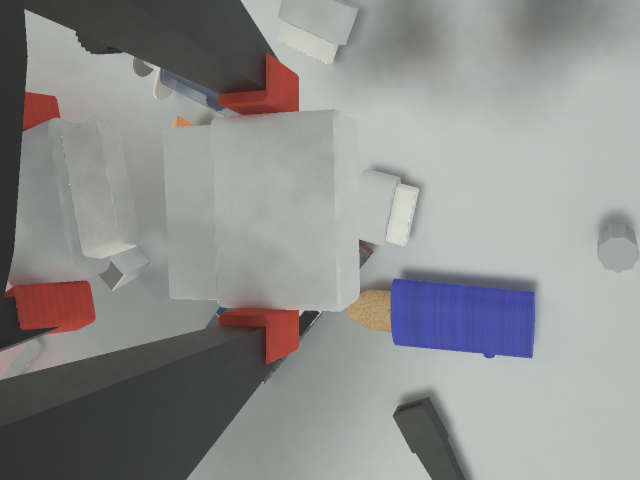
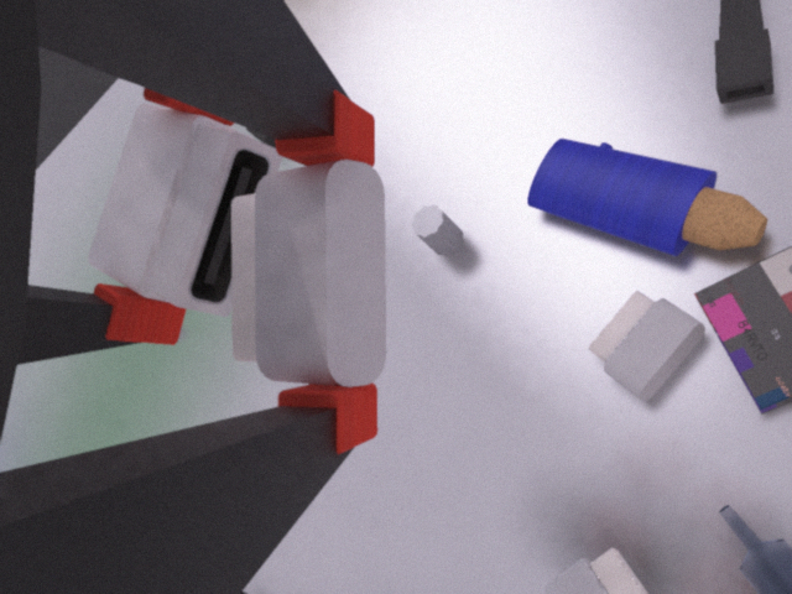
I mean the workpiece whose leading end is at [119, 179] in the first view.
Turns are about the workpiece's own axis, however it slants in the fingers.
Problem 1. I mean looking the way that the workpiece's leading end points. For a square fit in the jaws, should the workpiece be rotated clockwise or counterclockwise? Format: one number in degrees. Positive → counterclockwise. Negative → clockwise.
0
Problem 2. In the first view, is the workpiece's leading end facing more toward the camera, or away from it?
Toward
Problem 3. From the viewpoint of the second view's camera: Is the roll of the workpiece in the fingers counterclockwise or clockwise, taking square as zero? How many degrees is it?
0°
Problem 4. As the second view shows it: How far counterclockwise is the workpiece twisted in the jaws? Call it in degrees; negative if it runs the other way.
0
